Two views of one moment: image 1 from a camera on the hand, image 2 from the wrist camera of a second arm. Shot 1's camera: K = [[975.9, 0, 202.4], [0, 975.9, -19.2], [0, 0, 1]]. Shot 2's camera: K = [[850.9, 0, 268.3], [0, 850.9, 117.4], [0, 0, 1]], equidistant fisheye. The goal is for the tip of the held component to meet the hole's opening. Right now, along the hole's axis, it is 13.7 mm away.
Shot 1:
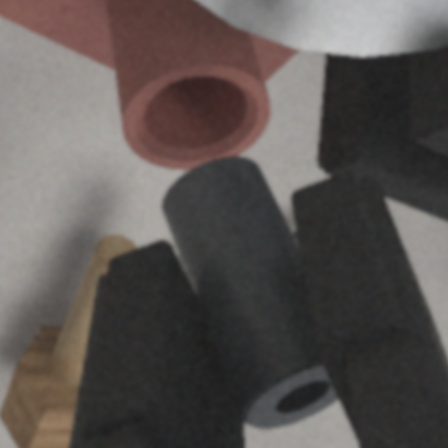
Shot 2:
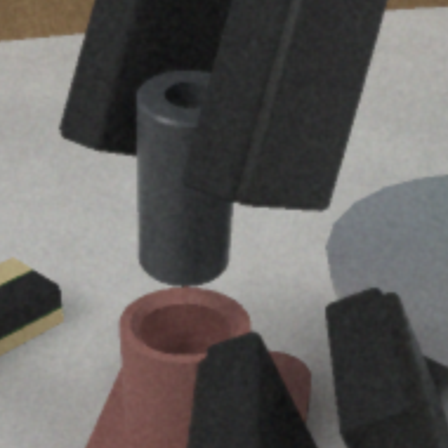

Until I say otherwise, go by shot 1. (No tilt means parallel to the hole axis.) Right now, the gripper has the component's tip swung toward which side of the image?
Left
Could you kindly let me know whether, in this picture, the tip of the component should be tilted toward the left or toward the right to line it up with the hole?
The tip should be tilted toward the right.
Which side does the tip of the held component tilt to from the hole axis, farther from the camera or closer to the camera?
closer
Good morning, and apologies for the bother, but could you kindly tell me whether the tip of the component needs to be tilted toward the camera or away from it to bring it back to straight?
Away
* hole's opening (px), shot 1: [197, 120]
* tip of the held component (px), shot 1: [212, 191]
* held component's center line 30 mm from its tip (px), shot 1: [299, 388]
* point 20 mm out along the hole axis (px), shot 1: [219, 227]
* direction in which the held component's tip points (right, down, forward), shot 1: [-0.34, -0.65, 0.68]
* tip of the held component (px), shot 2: [183, 255]
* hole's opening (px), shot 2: [184, 322]
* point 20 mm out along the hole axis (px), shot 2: [183, 221]
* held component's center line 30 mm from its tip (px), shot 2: [188, 101]
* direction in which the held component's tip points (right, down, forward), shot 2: [-0.08, 0.84, 0.54]
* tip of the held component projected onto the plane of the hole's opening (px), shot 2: [184, 322]
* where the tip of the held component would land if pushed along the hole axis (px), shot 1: [197, 120]
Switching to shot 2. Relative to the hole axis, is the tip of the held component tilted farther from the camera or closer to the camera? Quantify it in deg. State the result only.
farther, 12°
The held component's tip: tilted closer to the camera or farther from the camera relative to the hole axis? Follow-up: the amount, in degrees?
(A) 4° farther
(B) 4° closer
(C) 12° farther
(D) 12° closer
C
